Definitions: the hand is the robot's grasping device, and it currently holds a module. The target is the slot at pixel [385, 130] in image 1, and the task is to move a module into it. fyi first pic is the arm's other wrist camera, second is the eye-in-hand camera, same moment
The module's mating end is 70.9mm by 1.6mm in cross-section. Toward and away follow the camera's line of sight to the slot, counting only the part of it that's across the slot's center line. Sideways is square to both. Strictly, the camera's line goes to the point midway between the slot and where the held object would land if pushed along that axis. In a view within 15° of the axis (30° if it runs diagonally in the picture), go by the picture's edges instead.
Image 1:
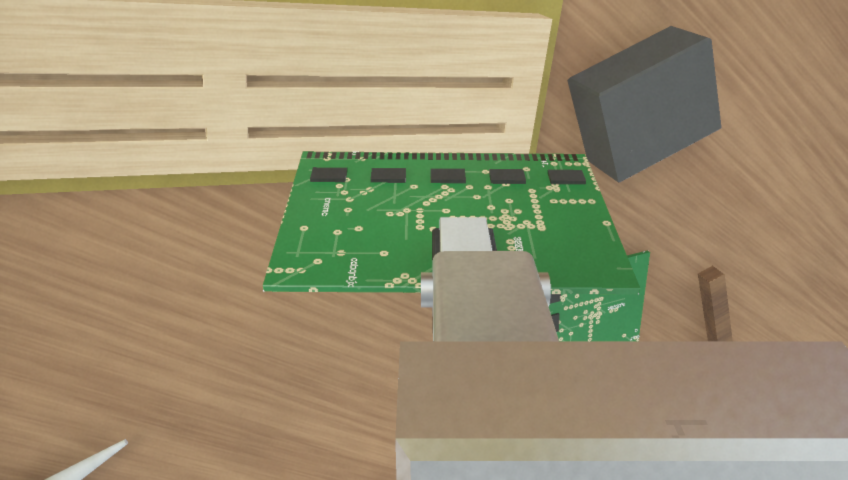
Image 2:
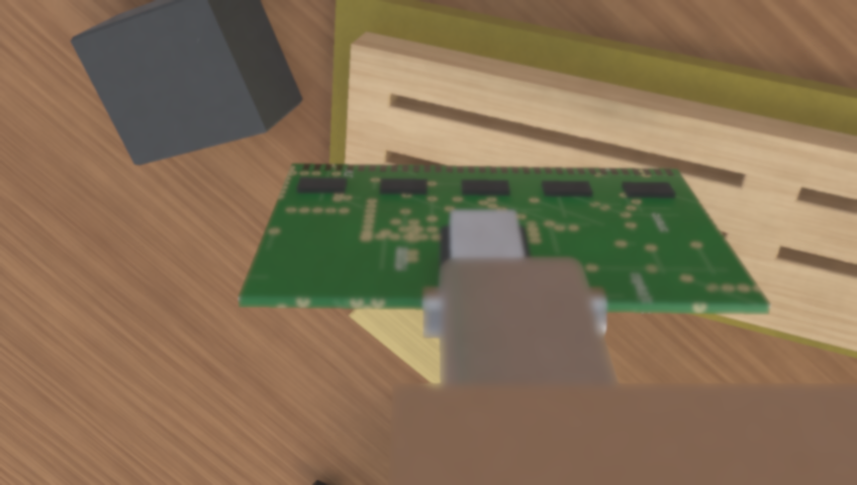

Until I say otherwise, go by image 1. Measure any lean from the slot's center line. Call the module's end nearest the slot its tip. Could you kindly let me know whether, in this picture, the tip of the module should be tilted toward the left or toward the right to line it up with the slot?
The tip should be tilted toward the left.

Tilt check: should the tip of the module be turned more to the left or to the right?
left

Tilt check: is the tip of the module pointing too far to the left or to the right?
right

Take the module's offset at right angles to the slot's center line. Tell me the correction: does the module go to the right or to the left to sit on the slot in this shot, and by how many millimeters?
To the left, 9.8 millimeters

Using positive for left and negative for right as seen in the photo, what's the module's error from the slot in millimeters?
-9.8 mm

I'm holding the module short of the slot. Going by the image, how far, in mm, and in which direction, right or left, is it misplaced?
9.8 mm, right

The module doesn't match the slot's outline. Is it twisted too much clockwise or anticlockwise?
anticlockwise

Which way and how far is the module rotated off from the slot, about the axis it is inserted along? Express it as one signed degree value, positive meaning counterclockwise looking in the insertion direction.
+6°

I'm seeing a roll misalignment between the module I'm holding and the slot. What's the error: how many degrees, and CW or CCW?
6° CCW

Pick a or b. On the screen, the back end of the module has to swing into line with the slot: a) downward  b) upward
b

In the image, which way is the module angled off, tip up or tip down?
Tip up
